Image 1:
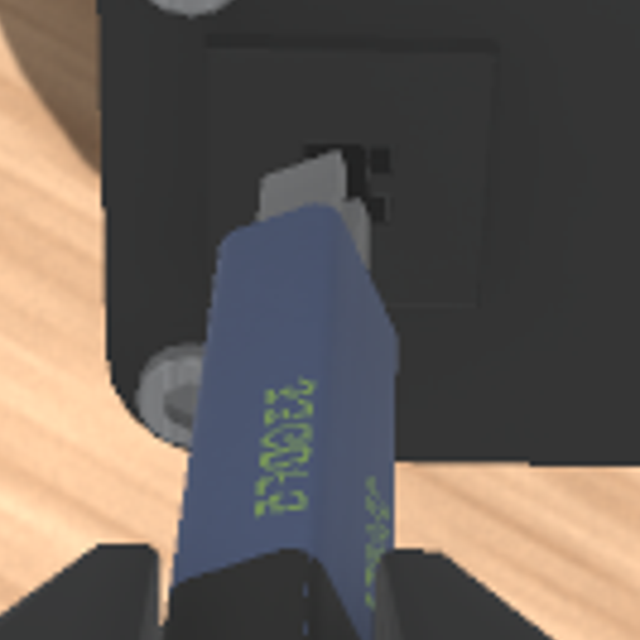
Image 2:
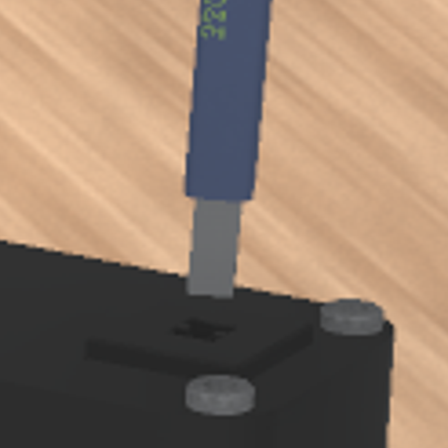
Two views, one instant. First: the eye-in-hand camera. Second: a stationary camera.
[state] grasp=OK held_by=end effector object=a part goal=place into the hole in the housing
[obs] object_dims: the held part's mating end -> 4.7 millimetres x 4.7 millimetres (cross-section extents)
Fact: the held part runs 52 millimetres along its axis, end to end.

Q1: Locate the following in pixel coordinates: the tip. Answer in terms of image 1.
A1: (316, 195)
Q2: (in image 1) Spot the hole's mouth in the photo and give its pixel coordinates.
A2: (347, 185)
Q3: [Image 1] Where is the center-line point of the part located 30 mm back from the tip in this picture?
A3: (293, 491)
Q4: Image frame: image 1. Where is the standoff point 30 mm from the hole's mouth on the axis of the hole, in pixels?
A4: (356, 471)
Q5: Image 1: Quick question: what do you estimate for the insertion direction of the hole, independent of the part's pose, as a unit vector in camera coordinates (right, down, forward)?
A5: [0.00, -0.54, 0.84]
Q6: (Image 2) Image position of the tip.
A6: (210, 288)
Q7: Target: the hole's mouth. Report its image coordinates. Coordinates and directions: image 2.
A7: (201, 329)
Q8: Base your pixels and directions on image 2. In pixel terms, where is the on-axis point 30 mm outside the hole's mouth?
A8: (216, 59)
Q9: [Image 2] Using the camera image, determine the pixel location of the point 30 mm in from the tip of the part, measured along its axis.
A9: (234, 18)
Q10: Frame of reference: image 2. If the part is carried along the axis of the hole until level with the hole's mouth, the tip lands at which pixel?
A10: (208, 338)
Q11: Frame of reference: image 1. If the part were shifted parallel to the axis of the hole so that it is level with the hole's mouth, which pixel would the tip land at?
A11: (315, 150)
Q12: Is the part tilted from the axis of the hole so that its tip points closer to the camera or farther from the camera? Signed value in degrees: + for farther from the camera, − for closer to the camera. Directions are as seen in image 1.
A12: +1
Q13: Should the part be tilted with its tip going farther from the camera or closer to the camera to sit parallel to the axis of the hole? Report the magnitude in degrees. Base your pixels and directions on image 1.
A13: closer, 1°
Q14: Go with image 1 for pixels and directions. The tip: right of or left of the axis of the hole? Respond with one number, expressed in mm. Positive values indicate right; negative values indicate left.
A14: -1.8
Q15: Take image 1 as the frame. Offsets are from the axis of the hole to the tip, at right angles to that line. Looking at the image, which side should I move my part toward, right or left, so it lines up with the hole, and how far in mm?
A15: Right, 1.8 mm
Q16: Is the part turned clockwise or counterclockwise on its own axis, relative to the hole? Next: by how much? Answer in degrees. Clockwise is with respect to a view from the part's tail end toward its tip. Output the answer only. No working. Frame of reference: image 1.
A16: counterclockwise, 24°
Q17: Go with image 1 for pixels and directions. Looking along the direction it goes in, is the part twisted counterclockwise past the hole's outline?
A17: Yes.
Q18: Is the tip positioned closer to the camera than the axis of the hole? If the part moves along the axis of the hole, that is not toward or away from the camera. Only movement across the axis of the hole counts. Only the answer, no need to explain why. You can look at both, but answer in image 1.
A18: yes
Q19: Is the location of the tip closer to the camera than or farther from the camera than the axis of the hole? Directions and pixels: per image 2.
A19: closer
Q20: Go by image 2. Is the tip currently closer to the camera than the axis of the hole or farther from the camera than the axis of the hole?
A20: closer
